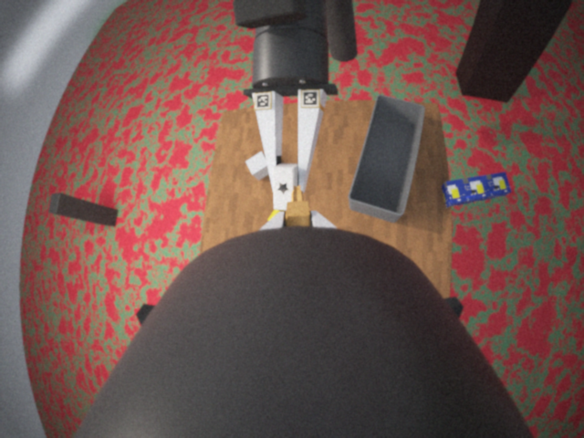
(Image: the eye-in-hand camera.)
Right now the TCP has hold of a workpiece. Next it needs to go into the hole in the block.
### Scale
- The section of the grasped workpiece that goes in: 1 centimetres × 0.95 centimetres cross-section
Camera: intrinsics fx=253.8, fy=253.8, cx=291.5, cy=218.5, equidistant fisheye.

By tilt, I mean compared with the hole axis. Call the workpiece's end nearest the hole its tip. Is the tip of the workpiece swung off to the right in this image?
No.
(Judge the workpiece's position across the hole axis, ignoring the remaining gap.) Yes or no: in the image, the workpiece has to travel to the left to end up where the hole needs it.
Yes
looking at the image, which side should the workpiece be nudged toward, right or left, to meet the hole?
left
